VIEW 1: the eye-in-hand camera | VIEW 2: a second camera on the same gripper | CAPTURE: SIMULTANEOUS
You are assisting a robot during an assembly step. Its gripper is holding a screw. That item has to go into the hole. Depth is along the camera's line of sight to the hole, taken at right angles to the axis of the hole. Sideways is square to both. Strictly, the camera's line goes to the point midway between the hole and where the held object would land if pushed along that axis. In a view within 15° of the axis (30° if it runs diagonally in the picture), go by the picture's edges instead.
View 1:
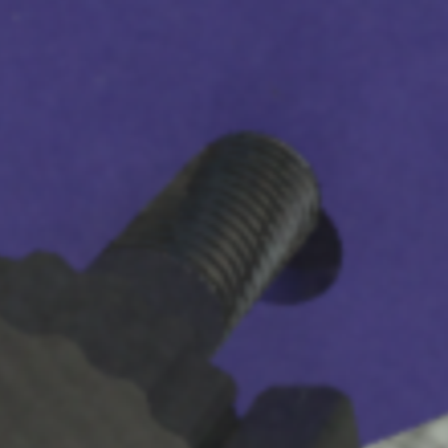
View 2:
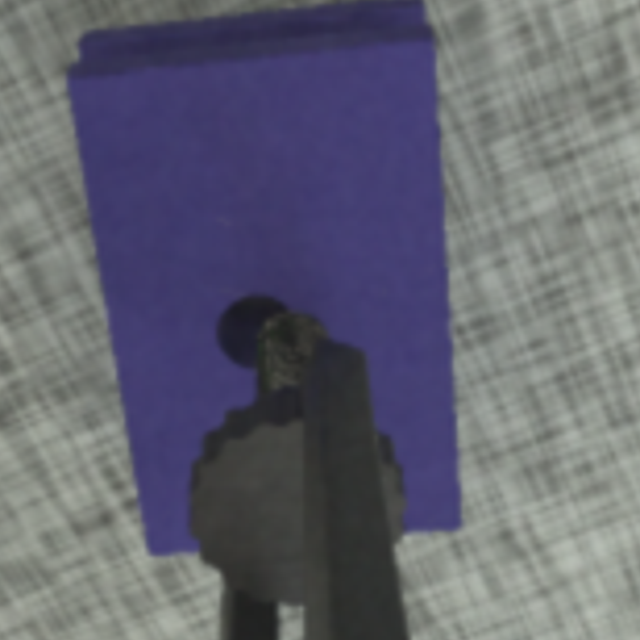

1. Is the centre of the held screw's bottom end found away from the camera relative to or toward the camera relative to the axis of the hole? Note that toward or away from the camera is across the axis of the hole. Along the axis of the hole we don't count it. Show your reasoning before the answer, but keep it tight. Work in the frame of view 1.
View 1: leading end at [259, 187], hole at [273, 244]
View 2: leading end at [294, 343], hole at [257, 333]
Let g be the gap along the axis, d the offset away from view 1's camera, and s the offset to the right in view 1
s ≈ -3.5 mm
In view 1 it looks -3.0 mm out along the axis: 0.53 g + 0.84 d + 0.02 s = -3.0
In view 2 it looks 1.2 mm out along the axis: 0.43 g - 0.77 d + 0.47 s = 1.2
Solving: g = 0.2 mm, d = -3.6 mm
Final answer: Toward

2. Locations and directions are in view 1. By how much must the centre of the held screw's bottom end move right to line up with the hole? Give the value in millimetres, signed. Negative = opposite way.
+3.5

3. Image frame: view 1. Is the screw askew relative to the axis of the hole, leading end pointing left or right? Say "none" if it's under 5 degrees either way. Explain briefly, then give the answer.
Leading end at [259, 187]
30 mm back along its center line: [93, 379]
If it were straight, that would be at [93, 379]
The difference has a component of 0.0 px right
At about 17.42 px/mm, that's 0.0 / 17.42 = 0.0 mm
Its tail end leans asin(0.0 / 30) = 0° that way
Final answer: none

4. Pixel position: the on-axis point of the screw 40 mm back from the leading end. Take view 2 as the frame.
[296, 502]

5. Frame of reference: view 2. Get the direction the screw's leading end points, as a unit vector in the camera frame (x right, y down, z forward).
[0.01, -0.51, 0.86]

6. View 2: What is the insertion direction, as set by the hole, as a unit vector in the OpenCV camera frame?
[0.01, -0.51, 0.86]

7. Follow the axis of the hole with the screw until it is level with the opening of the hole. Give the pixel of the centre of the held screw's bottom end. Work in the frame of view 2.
[294, 342]

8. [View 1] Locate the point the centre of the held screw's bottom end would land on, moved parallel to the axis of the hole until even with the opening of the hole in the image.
[259, 186]

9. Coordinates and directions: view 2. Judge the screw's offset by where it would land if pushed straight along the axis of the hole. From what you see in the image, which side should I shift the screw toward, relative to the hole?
The left

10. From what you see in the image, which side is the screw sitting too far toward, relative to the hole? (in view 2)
The right
